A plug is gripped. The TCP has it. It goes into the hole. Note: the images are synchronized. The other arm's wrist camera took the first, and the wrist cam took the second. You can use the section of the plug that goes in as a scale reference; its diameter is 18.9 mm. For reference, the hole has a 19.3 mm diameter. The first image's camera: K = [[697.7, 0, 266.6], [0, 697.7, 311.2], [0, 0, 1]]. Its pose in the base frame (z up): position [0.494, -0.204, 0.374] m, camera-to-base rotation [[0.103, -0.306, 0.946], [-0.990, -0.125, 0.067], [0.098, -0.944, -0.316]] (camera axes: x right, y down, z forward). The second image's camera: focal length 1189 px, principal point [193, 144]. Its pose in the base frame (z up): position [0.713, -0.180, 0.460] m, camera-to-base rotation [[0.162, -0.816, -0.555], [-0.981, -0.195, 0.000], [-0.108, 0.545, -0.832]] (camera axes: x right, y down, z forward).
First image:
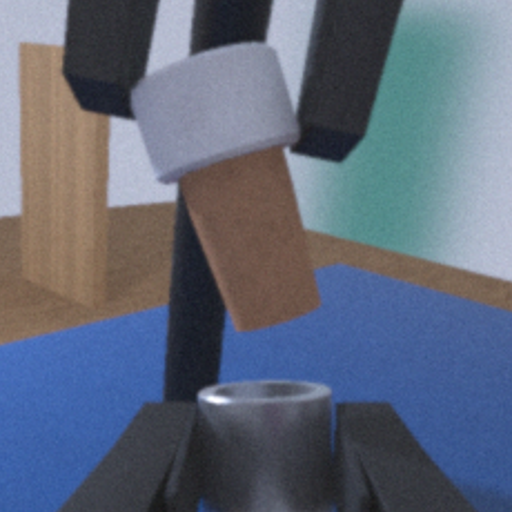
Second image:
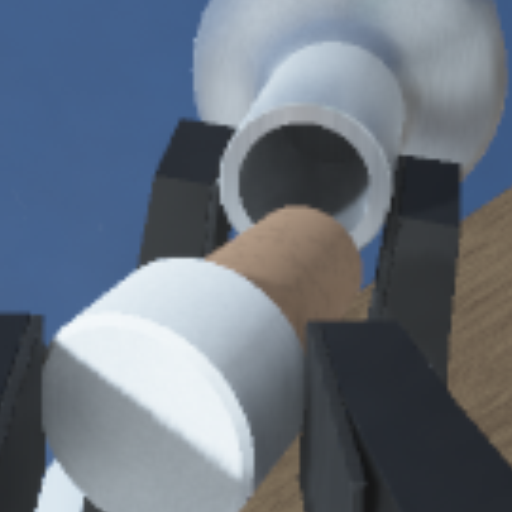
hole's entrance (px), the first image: [265, 390]
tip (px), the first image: [278, 316]
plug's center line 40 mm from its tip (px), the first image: [209, 97]
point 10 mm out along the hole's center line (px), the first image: [263, 337]
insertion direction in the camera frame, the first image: [0.03, 1.00, 0.04]
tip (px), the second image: [306, 262]
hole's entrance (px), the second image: [303, 186]
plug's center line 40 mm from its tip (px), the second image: [158, 410]
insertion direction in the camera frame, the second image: [0.21, -0.27, 0.94]
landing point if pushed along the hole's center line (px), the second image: [317, 226]
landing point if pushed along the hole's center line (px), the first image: [280, 394]
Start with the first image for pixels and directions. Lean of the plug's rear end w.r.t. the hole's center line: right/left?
left
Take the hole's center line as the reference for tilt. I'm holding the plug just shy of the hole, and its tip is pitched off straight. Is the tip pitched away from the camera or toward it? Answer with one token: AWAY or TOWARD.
AWAY
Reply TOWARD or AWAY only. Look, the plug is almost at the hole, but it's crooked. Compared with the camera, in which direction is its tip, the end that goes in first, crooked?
AWAY
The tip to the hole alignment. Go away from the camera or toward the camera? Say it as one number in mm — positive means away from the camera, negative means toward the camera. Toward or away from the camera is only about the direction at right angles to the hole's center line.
+6
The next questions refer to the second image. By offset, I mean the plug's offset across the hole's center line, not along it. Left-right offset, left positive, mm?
-4 mm
